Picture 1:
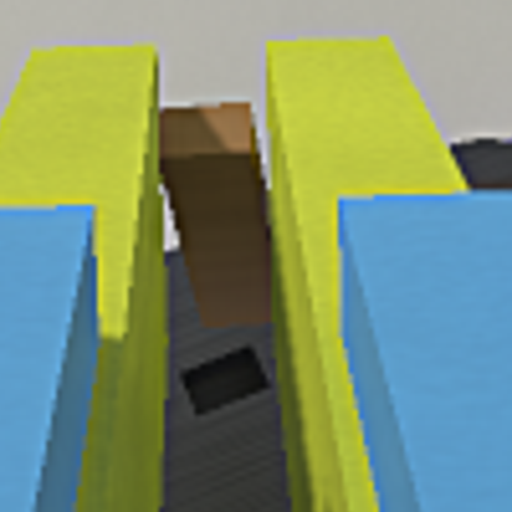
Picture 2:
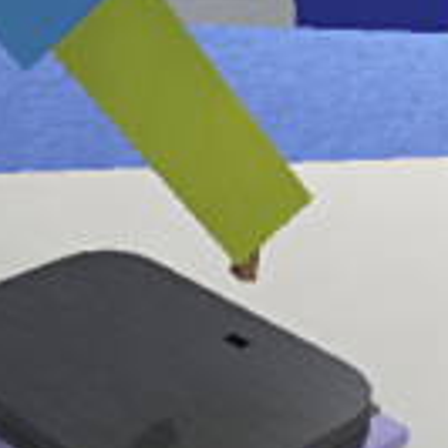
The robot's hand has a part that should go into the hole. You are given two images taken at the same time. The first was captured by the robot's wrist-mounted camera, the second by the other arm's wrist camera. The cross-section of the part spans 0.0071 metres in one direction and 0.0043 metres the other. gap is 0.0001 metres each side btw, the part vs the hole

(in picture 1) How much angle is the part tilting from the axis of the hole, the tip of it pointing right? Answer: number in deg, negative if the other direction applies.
6
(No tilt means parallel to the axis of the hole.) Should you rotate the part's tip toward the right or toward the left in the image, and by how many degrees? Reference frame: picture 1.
Toward the left, 6°
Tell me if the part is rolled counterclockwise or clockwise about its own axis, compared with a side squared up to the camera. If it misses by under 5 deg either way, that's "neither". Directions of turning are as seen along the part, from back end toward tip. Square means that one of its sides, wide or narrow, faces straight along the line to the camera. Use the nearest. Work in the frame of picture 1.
Clockwise
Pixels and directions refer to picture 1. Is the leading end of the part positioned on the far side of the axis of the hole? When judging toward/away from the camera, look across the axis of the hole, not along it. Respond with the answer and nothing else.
Yes
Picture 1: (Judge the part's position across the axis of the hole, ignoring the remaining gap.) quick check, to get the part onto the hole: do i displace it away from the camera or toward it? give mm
toward the camera, 1.1 mm
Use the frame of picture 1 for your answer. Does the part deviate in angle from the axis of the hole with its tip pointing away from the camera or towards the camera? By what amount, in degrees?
10 deg towards
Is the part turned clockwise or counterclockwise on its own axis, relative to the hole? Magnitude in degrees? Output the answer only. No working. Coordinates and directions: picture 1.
21 deg clockwise
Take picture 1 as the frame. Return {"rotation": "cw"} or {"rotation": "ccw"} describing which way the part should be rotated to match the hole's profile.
{"rotation": "ccw"}
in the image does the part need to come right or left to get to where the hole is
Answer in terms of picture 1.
left
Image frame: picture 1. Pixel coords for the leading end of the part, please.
(244, 302)
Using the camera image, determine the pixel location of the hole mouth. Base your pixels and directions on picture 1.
(224, 380)
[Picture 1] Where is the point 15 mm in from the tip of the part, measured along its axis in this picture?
(222, 211)
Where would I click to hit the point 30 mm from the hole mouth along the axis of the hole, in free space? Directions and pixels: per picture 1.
(221, 271)
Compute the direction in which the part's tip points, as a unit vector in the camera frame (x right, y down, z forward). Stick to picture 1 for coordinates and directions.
[0.12, 0.57, 0.81]
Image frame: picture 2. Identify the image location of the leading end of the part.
(242, 276)
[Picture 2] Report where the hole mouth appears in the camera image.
(236, 340)
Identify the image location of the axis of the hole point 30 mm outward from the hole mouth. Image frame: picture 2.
(235, 233)
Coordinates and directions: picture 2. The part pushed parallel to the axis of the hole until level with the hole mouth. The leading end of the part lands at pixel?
(243, 343)
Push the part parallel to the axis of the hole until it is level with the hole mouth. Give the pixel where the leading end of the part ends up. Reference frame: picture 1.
(244, 368)
